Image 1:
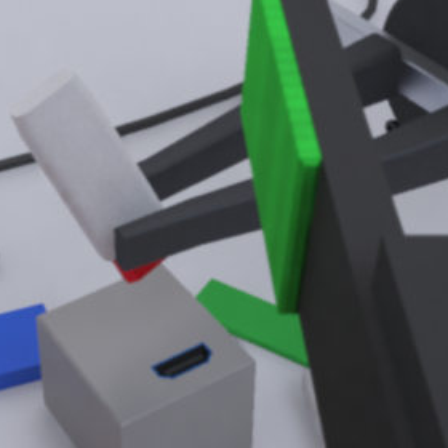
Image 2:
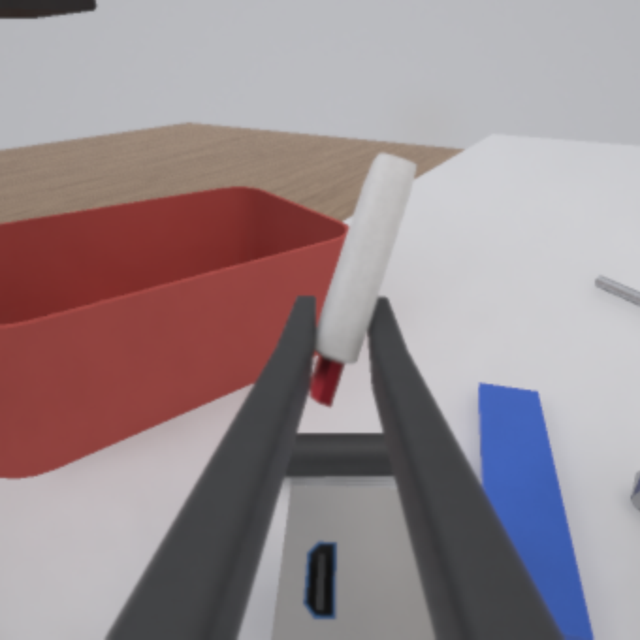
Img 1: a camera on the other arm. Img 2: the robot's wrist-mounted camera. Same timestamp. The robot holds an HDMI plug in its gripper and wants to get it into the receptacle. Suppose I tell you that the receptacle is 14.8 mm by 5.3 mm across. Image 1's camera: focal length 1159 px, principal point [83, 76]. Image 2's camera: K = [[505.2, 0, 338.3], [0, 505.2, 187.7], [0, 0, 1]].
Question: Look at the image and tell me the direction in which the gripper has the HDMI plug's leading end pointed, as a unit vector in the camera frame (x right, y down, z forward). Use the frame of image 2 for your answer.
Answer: [-0.31, 0.94, -0.10]
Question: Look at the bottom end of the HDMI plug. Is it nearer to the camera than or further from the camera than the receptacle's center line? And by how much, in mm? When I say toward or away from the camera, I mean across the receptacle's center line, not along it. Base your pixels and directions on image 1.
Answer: Nearer, 6 mm
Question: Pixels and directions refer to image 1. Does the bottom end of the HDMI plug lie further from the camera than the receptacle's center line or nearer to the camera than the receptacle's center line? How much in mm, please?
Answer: Nearer, 6 mm
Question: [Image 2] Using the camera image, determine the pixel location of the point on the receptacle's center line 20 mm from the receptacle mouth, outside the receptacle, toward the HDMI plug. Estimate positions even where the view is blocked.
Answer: [321, 498]
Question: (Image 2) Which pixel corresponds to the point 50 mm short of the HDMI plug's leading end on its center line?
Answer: [393, 163]
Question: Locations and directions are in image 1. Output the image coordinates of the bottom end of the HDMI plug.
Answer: [152, 264]
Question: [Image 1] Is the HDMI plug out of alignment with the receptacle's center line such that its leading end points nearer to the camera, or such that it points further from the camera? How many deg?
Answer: Nearer, 4°
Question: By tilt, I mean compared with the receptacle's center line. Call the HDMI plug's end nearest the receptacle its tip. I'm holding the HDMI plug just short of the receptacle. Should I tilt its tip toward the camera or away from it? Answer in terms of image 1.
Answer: Away from the camera.
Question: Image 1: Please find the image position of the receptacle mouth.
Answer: [184, 362]
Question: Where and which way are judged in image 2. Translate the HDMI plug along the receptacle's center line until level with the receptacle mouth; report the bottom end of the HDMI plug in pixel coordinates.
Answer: [319, 536]
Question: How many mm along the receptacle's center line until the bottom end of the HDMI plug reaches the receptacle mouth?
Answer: 37 mm
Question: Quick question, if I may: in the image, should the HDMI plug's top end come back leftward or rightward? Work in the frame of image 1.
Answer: It should come back 27° rightward.
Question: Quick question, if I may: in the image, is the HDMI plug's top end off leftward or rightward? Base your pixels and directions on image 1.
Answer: It is off 27° leftward.
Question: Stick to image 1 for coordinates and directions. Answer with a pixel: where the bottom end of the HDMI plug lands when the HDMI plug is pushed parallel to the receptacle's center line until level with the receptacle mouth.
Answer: [154, 379]
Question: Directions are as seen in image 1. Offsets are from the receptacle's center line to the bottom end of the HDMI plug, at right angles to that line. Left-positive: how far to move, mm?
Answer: -7 mm
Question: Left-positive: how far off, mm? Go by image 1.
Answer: 7 mm
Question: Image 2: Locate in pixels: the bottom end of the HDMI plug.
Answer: [319, 393]
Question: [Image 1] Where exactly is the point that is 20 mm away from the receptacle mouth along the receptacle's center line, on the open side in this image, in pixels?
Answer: [183, 302]
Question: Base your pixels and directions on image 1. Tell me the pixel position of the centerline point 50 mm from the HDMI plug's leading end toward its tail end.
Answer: [42, 92]
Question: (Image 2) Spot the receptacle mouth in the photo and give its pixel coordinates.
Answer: [320, 577]
